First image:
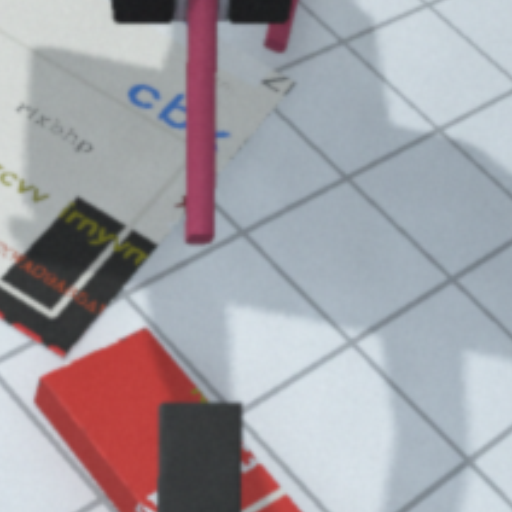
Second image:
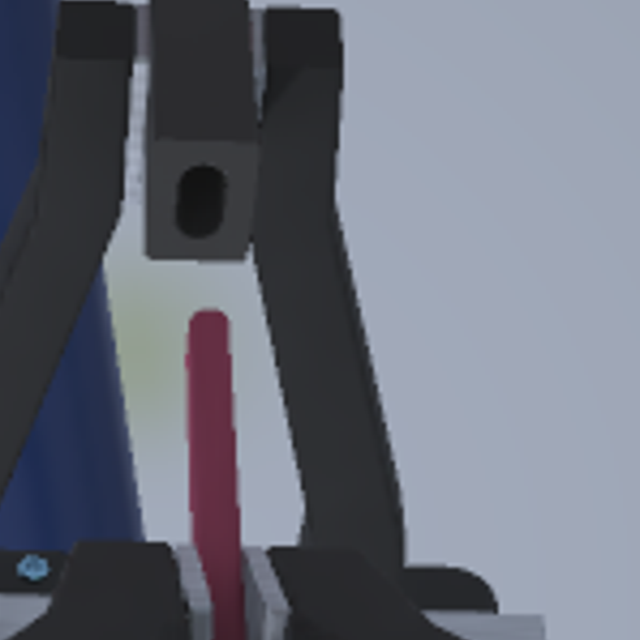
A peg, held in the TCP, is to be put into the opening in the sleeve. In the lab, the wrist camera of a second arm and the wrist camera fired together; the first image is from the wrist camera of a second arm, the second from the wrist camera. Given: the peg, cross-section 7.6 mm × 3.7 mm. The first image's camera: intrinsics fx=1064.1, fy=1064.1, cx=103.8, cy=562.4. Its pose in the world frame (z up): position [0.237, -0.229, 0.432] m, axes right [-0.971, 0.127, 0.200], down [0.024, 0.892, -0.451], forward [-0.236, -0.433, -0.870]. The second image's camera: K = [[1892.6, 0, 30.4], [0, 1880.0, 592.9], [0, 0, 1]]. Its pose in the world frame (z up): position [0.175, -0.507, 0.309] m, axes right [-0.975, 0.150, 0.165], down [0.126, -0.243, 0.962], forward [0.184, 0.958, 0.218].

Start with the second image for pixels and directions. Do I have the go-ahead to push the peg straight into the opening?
Yes. It's lined up and straight, so push it straight in.
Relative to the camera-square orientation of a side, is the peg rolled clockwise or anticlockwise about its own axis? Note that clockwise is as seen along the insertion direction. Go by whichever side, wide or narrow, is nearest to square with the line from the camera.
clockwise
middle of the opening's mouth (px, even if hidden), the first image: [198, 404]
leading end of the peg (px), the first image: [199, 239]
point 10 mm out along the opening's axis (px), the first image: [199, 331]
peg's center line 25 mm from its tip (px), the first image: [201, 49]
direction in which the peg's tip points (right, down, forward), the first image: [0.00, 0.99, 0.10]
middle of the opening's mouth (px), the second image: [201, 202]
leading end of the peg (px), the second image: [207, 341]
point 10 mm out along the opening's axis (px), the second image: [203, 261]
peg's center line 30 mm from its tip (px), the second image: [216, 570]
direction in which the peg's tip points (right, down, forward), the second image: [0.04, -0.72, 0.69]
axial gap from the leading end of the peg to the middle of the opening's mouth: 22.4 mm
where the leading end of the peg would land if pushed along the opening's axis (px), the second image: [201, 202]
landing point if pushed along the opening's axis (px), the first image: [198, 404]
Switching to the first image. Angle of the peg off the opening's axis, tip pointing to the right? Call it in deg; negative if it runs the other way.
0
